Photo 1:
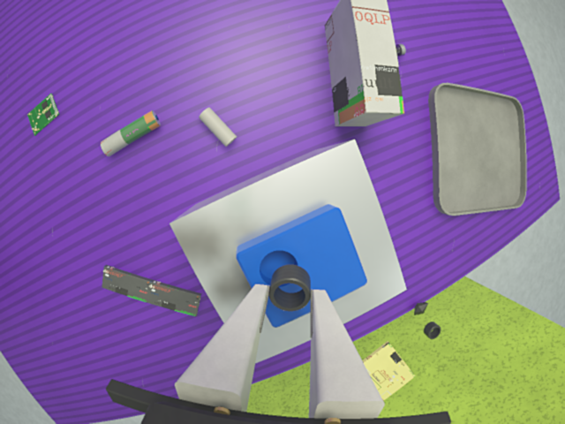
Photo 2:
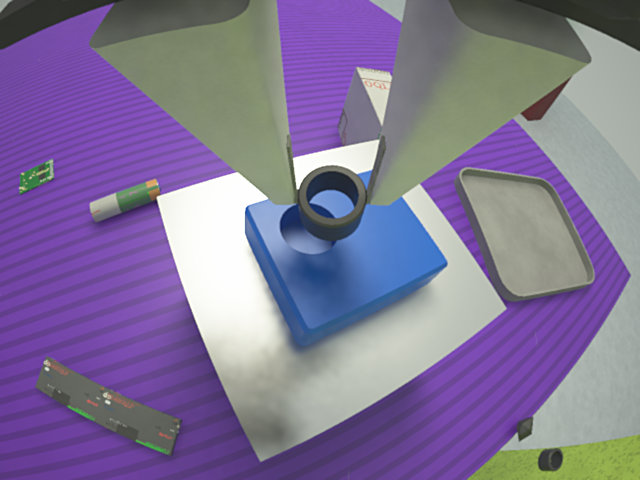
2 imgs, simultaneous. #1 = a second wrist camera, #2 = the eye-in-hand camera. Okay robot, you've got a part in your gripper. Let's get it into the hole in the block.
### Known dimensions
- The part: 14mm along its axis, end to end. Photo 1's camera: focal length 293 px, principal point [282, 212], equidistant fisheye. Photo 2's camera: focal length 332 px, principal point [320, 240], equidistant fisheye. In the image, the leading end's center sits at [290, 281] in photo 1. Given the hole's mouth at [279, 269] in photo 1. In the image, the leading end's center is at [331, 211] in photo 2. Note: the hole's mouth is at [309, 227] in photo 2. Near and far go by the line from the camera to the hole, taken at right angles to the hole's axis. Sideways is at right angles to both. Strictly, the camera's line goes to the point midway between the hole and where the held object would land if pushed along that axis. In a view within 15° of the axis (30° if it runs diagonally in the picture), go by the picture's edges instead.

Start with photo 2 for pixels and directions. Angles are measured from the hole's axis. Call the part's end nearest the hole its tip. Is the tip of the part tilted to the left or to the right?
The tip is tilted to the right.
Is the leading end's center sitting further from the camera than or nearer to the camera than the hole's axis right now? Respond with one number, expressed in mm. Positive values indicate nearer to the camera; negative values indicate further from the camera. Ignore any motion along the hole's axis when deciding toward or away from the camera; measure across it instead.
0.7
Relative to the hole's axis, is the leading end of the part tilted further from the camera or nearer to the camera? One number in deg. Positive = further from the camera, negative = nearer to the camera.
16
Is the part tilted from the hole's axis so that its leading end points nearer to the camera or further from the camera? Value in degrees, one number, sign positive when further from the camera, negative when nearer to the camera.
16
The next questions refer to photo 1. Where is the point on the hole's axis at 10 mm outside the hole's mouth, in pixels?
[281, 274]
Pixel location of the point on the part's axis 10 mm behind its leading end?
[290, 291]
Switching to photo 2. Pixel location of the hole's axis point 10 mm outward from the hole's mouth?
[314, 212]
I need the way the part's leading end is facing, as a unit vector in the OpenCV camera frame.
[0.00, 0.31, 0.95]
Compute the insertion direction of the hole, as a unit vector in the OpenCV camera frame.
[-0.19, 0.51, 0.84]
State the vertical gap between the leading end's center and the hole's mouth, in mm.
14.6
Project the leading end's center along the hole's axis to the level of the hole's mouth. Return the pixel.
[322, 233]
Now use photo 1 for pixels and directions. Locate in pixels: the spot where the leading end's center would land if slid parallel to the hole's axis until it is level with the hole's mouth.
[287, 272]
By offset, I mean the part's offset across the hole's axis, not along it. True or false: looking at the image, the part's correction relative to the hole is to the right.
False
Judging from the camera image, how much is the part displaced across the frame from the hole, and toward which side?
3.8 mm toward the right
